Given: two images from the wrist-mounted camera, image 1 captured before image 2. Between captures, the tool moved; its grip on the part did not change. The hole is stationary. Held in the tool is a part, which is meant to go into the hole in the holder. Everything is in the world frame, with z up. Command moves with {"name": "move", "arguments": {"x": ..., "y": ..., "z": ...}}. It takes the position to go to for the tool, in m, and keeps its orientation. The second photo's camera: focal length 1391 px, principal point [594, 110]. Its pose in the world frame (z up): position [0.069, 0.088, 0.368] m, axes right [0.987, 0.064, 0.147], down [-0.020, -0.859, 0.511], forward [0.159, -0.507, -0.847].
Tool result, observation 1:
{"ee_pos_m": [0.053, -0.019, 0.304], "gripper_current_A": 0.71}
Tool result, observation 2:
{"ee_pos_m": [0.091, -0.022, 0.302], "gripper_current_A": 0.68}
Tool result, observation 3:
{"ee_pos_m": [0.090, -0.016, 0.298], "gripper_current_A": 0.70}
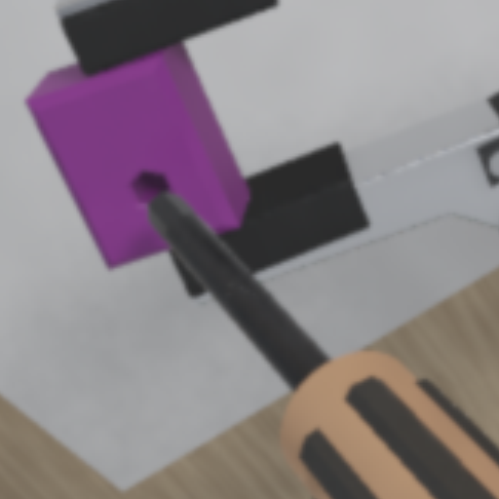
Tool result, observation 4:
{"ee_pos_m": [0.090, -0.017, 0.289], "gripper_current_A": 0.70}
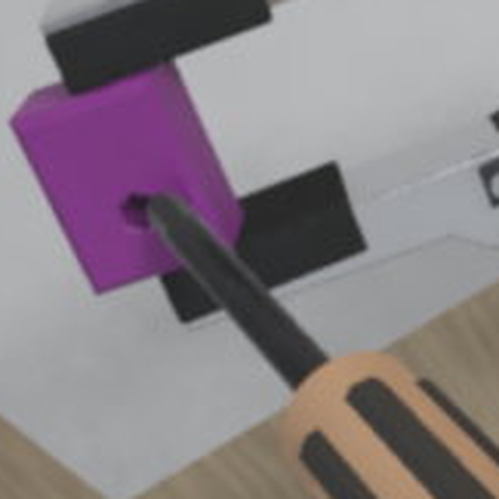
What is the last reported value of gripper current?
0.70 A

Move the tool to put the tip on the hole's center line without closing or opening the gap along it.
{"name": "move", "arguments": {"x": 0.086, "y": -0.018, "z": 0.289}}

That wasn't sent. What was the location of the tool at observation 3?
[0.090, -0.016, 0.298]

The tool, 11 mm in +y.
{"name": "move", "arguments": {"x": 0.090, "y": -0.006, "z": 0.289}}
